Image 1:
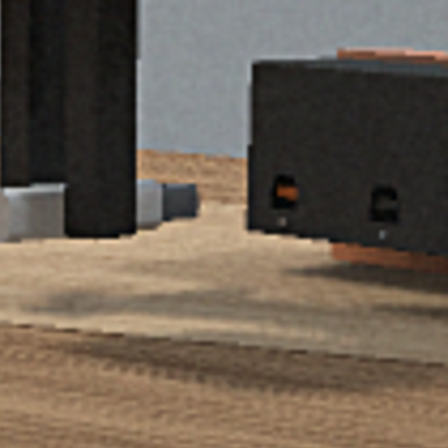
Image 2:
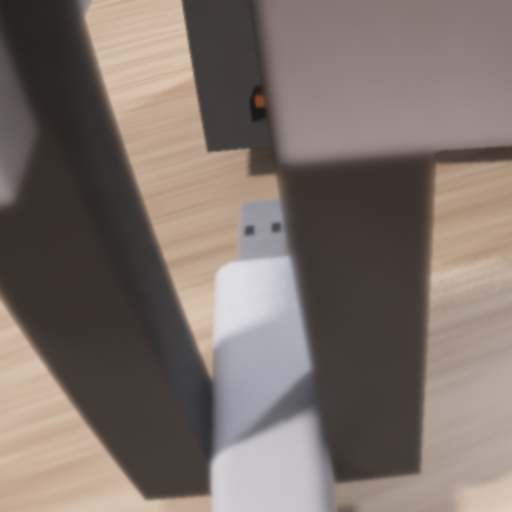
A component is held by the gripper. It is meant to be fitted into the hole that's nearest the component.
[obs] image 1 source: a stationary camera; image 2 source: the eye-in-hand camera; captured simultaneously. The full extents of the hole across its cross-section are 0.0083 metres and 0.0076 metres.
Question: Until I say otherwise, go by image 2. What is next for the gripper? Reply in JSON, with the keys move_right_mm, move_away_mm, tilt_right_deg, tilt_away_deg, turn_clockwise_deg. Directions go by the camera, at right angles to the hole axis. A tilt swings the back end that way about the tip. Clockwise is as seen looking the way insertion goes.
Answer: {"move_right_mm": 1.1, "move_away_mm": -0.1, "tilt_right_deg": 0, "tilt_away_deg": 0, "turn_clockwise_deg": 2}
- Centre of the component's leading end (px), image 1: (187, 200)
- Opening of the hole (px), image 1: (284, 192)
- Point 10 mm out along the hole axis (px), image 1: (251, 195)
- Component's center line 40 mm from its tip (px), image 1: (38, 213)
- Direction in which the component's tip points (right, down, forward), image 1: [0.61, 0.06, 0.79]
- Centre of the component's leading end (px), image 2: (266, 217)
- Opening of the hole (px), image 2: (274, 102)
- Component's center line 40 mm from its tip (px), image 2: (274, 488)
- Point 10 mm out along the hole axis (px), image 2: (274, 139)
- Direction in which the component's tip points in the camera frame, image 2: [-0.14, -0.80, 0.58]
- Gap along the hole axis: 27.2 mm
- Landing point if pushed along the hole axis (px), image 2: (267, 103)
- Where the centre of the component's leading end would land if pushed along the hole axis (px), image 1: (281, 192)
